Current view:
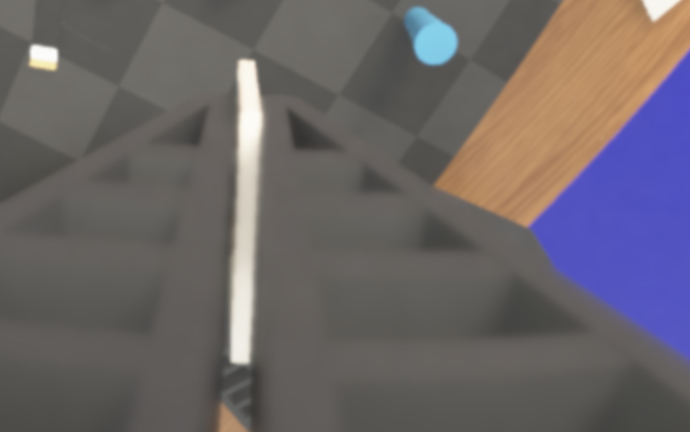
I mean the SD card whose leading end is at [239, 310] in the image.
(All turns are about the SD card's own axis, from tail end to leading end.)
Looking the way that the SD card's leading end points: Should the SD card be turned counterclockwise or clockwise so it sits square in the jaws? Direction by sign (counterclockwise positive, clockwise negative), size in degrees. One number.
-2
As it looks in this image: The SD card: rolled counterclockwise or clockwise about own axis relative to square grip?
Counterclockwise
